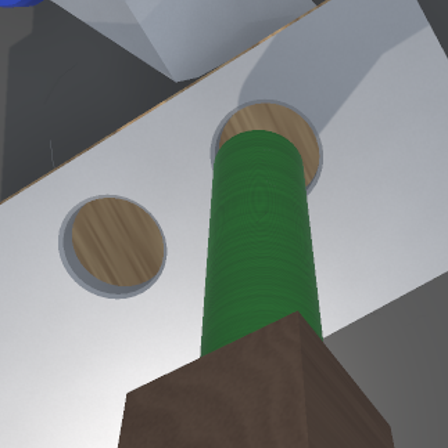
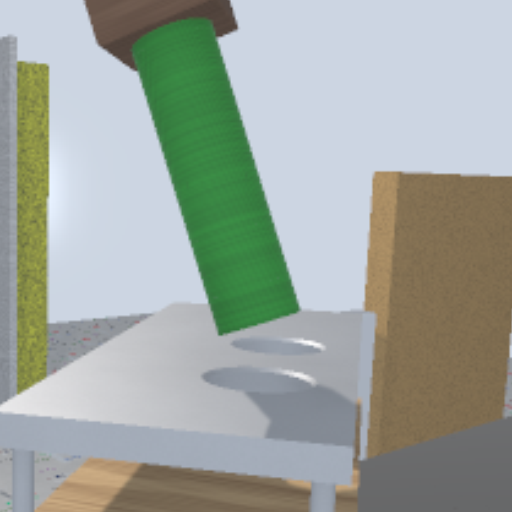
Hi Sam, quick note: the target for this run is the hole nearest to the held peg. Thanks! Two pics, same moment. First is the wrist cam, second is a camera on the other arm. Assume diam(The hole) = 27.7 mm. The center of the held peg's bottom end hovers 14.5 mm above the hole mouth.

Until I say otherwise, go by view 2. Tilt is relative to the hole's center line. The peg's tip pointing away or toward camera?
toward
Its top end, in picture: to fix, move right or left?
right
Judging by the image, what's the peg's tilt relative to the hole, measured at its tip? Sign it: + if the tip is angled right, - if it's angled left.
20°
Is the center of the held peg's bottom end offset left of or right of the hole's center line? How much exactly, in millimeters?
0.5 mm left
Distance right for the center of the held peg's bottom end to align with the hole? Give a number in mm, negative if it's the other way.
0.5
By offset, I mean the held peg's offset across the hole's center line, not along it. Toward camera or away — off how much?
1.0 mm away from the camera.
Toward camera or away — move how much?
1.0 mm toward the camera.
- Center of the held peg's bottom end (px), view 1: [258, 170]
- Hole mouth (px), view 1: [266, 156]
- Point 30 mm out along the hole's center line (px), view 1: [253, 177]
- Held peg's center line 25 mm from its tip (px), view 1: [260, 227]
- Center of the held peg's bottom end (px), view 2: [259, 323]
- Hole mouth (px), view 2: [258, 378]
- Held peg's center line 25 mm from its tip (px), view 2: [231, 231]
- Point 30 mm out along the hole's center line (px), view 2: [264, 264]
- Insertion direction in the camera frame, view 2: [-0.02, 0.99, 0.17]
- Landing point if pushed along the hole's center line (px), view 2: [256, 378]
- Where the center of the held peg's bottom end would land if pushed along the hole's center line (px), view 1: [264, 160]
